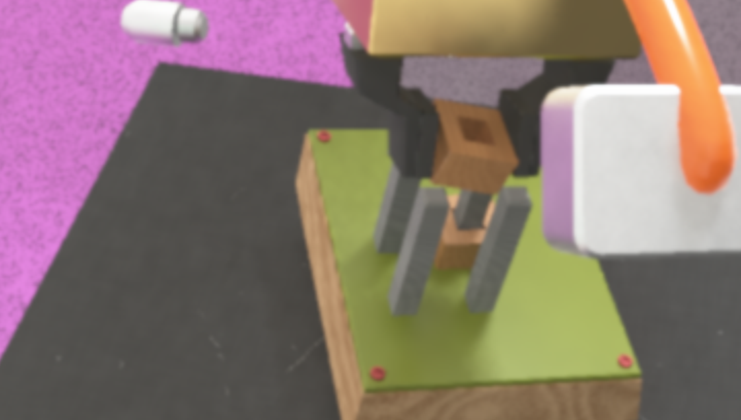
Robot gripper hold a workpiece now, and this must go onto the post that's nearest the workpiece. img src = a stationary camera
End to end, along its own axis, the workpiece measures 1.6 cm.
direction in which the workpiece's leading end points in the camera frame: [-0.40, 0.72, 0.57]
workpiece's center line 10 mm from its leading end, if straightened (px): (462, 141)
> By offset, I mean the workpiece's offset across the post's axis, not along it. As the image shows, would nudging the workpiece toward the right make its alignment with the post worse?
Yes
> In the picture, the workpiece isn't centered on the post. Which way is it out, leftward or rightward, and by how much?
Rightward, 3.5 mm
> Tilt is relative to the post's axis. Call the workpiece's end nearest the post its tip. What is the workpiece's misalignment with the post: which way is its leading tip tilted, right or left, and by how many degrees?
Left, 12 degrees
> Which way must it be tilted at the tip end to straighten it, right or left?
right
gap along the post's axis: 24.0 mm
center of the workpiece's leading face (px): (455, 162)
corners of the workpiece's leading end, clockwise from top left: (414, 129), (479, 142), (498, 196), (430, 184)
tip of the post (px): (435, 194)
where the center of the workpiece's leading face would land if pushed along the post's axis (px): (441, 210)
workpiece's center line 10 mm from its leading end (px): (468, 142)
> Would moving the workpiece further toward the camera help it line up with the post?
No
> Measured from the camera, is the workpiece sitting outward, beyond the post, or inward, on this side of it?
Inward
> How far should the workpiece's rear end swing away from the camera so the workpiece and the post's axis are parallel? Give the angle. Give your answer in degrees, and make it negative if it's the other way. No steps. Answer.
-6
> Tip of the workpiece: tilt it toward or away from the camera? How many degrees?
Away, 6°
